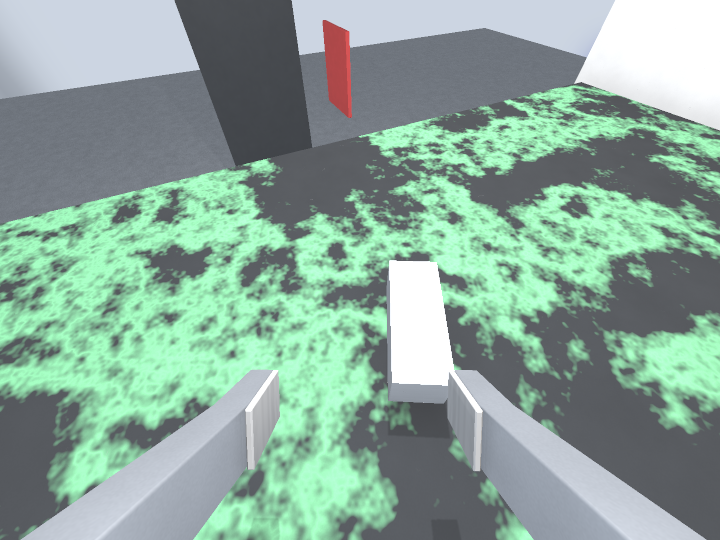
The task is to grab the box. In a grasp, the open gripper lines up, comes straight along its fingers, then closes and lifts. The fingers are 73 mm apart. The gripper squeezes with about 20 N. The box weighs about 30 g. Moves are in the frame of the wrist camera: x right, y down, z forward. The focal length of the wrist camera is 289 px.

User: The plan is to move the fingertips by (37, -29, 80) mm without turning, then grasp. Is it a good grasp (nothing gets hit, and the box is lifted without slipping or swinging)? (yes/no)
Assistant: yes

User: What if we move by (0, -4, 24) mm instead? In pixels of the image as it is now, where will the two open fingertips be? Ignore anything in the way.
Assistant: (292, 366) and (433, 366)

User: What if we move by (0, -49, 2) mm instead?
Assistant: (281, 281) and (445, 280)
